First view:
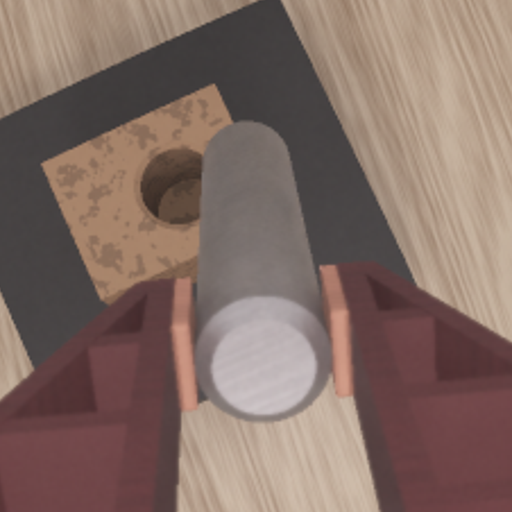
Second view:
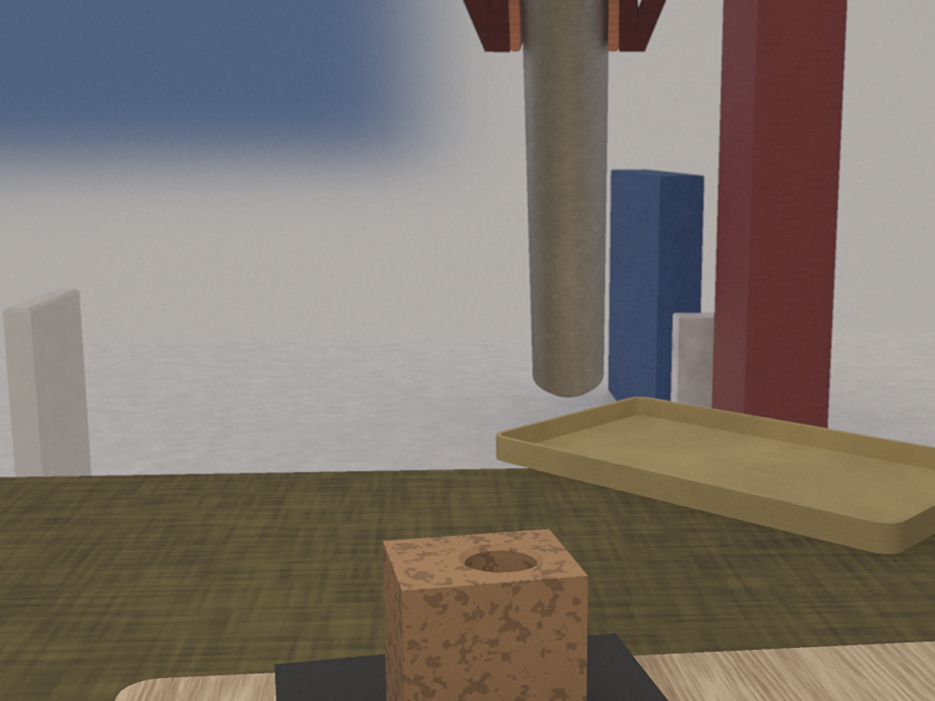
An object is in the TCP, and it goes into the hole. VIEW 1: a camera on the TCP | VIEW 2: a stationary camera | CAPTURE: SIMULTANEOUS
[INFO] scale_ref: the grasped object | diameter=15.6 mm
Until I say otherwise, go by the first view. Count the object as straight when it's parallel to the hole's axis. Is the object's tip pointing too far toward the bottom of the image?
No

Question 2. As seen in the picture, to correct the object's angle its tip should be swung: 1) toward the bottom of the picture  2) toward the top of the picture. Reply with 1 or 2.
1

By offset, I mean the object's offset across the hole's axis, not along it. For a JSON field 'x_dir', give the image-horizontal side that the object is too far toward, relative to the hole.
right

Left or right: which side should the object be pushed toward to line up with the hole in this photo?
left

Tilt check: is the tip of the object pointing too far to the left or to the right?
left

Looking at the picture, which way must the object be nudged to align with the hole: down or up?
Up

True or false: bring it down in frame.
False
